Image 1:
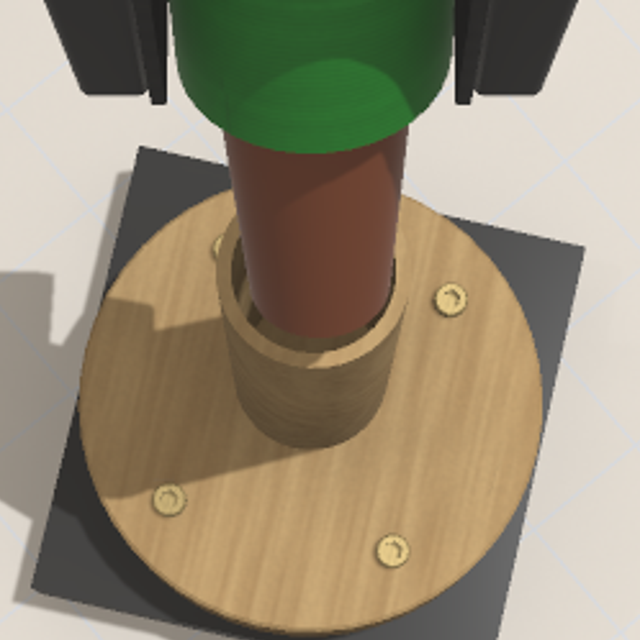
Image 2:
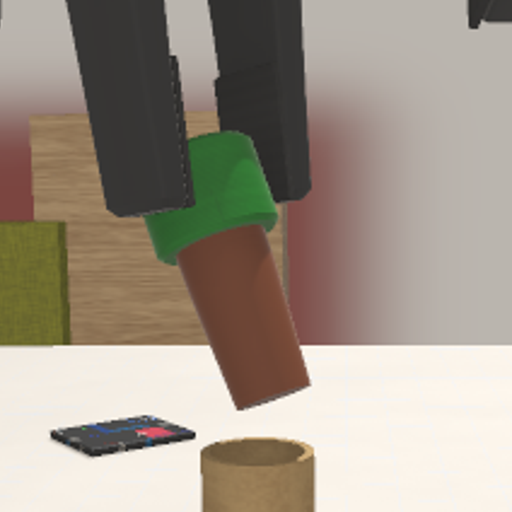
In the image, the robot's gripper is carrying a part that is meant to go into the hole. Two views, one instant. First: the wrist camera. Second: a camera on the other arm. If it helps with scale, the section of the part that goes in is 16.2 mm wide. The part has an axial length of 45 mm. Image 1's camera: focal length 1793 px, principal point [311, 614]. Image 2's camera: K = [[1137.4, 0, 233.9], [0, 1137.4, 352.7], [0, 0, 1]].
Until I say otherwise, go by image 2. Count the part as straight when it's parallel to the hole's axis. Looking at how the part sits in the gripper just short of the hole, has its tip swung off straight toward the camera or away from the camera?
Its tip has swung 16° toward the camera.
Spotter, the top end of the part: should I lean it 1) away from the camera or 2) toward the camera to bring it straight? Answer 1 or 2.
2
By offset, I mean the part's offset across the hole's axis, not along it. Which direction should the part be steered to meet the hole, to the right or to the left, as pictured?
It should be steered to the left.
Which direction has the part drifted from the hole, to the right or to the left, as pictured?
It has drifted to the right.
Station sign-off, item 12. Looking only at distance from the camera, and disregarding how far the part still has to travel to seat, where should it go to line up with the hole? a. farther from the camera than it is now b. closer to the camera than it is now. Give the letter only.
a
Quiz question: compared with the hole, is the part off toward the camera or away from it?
Toward it
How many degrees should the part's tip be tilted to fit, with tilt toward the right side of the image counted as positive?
-18°
